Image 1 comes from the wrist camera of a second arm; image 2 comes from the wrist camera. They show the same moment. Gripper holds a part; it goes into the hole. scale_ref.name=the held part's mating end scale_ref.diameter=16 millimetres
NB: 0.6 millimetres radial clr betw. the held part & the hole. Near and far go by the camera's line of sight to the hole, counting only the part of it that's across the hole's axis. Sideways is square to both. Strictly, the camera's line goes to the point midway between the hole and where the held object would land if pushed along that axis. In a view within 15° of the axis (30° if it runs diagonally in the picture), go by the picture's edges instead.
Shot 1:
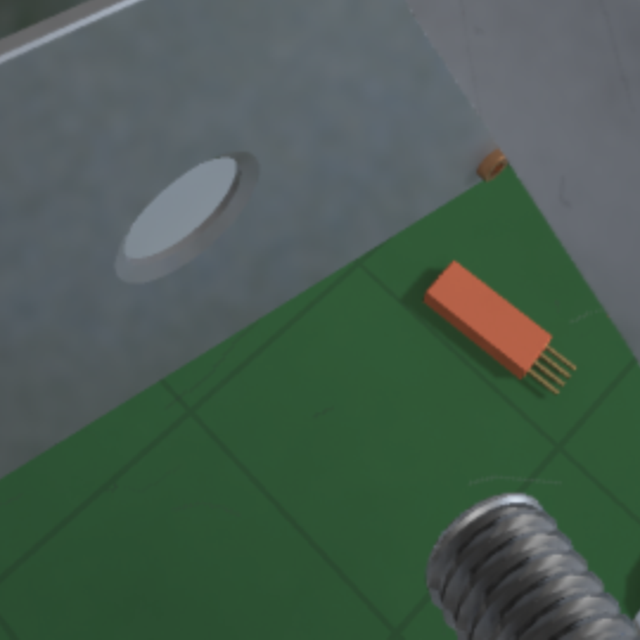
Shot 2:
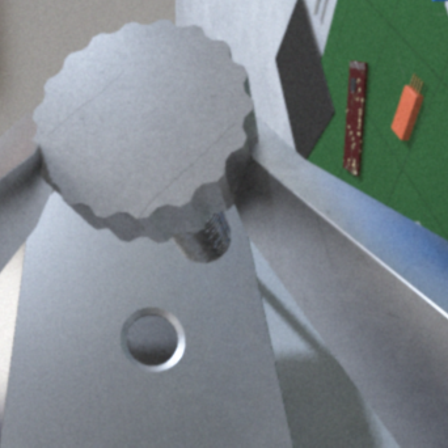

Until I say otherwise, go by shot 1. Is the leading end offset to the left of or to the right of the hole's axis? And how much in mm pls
right, 2.8 mm

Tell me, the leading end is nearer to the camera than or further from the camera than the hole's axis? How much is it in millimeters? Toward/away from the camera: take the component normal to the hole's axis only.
further, 17.3 mm

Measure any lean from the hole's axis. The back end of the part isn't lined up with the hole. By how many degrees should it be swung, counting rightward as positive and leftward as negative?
+3.9°

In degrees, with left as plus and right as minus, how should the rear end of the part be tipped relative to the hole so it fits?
-3.9°

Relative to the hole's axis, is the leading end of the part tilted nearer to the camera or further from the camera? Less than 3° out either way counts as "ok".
further

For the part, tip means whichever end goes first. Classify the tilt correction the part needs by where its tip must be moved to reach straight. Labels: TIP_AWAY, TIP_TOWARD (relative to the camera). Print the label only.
TIP_TOWARD
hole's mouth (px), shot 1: x=189, y=218
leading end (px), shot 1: x=483, y=545
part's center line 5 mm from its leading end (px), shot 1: x=510, y=584
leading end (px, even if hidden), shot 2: x=203, y=236
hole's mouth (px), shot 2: x=152, y=338
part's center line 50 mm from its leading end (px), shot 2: x=163, y=161
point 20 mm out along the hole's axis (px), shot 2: x=154, y=311
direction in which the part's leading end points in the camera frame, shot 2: [0.29, 0.47, 0.84]
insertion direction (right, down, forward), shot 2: [0.01, 0.69, 0.72]
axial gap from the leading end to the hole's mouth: 43.2 mm
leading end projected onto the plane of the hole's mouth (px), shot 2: x=191, y=305
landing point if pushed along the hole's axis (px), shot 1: x=240, y=245

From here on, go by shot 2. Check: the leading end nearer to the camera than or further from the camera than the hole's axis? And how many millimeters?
further, 13.4 mm

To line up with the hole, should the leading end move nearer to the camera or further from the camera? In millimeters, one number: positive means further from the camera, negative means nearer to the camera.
-13.4

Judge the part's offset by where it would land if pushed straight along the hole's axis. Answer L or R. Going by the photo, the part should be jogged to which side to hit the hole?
L

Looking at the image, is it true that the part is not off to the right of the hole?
No
